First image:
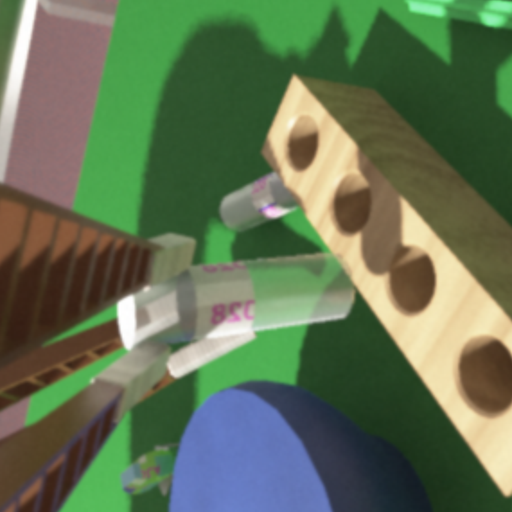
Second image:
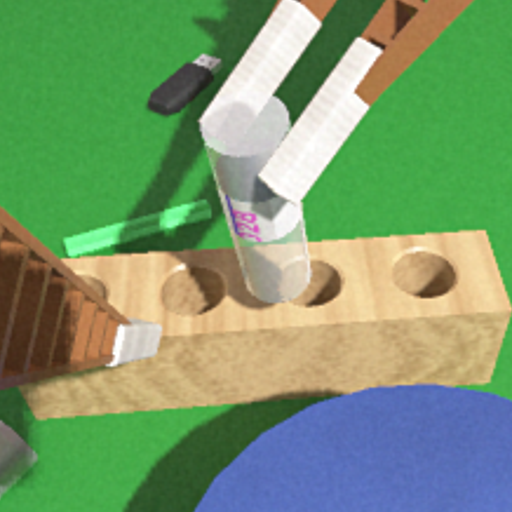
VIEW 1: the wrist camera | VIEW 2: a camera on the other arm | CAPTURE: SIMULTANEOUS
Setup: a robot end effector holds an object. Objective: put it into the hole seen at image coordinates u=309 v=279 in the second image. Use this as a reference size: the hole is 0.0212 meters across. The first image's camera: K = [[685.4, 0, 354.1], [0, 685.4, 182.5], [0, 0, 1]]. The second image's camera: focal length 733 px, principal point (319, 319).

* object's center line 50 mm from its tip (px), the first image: (180, 304)
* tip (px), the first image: (339, 284)
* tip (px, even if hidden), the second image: (278, 276)
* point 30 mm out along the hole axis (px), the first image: (332, 282)
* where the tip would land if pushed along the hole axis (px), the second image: (280, 308)
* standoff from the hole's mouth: 15.2 mm
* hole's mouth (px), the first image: (409, 278)
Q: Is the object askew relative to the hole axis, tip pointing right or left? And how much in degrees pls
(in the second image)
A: right, 4°
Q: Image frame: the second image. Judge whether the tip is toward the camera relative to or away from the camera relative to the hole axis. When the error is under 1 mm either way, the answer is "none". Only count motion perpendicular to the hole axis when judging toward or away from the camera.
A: toward
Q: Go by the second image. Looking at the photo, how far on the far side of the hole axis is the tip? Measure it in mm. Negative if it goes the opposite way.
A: -11.8
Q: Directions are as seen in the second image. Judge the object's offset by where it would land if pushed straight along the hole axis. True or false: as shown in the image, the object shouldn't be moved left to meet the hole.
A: True
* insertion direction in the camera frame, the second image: [0.00, 0.63, 0.78]
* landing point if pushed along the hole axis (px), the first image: (376, 282)
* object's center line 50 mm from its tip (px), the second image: (254, 166)
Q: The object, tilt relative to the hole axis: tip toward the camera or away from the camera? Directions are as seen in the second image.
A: away
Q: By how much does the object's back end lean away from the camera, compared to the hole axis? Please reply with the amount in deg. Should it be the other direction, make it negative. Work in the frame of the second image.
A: -10
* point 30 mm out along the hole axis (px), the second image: (308, 212)
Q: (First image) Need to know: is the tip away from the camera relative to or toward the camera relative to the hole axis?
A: away
